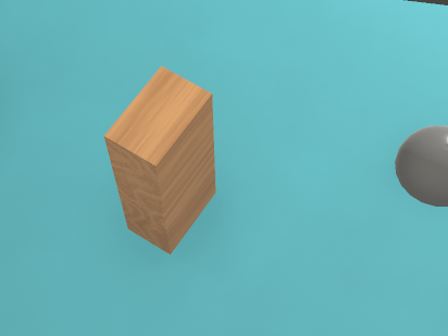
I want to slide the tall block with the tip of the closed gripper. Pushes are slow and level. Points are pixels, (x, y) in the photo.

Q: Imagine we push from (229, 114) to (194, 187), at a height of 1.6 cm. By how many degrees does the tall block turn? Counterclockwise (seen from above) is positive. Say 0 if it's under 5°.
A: -14
